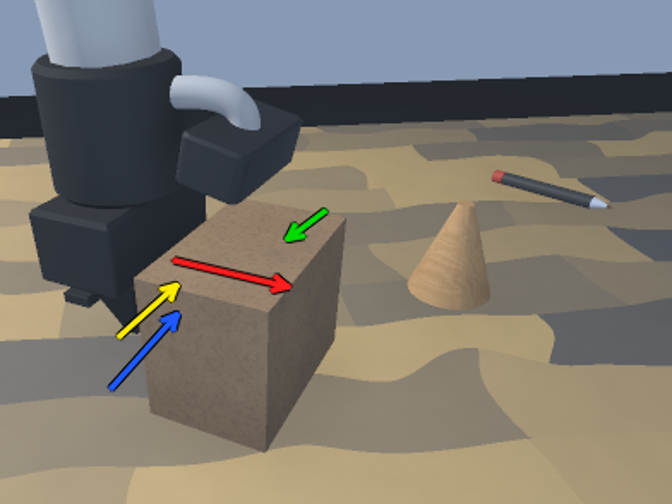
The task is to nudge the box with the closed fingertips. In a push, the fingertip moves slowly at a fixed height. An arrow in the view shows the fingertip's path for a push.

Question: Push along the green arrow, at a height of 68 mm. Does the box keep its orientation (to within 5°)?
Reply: Yes
